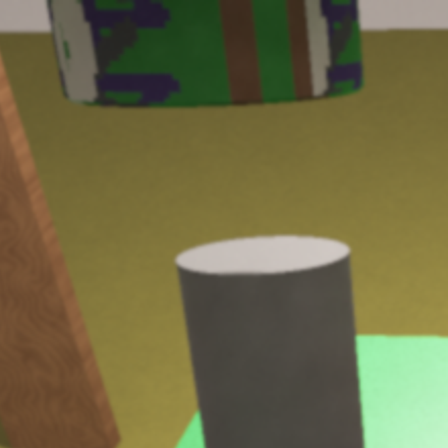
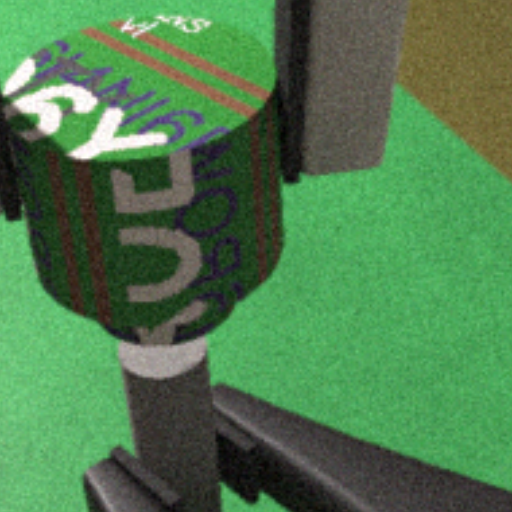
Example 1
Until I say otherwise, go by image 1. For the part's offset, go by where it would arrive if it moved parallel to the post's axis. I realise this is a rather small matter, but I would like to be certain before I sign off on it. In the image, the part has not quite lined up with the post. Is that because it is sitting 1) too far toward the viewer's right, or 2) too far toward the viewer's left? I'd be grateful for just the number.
2

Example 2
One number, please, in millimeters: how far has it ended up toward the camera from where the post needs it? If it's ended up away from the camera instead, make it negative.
+3.1 mm

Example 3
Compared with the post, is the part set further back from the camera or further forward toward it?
Further forward

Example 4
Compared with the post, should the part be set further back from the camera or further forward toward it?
Further back
